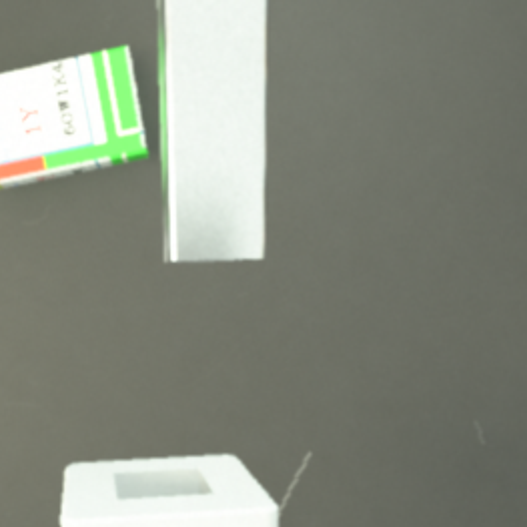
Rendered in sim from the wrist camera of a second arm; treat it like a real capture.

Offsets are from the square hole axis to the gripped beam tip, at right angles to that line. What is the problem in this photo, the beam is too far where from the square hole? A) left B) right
B
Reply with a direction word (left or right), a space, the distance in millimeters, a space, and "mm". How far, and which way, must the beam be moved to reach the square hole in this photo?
left 6.4 mm
